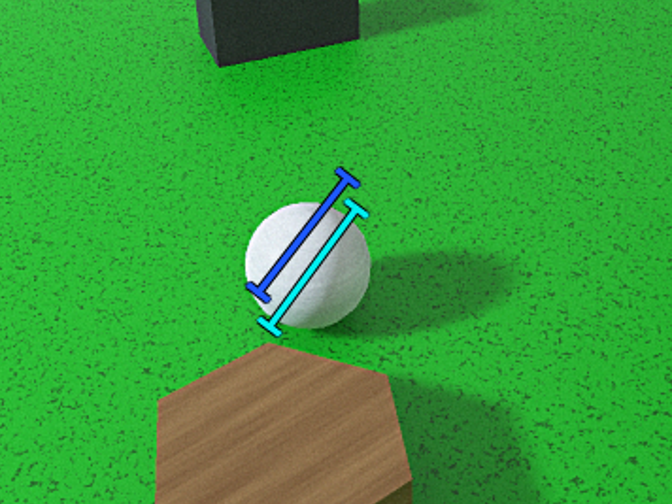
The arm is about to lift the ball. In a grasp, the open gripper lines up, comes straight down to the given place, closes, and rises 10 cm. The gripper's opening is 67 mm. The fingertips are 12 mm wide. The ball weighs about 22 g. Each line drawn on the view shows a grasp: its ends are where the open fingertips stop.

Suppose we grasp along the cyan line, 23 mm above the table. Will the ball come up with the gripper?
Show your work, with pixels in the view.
Open fingertips: (269, 326) and (356, 208)
Way in: clear.
The fingers overlap it by 18 mm from their tips.
Width at the pads: 39 mm
Once gripped, the pads press on it about 10° from head-on.
Weight: about 22 g
Center of mass: (308, 265), 4 mm horizontally from the middle of where it's gripped
The pads can hold that.
Answer: Yes
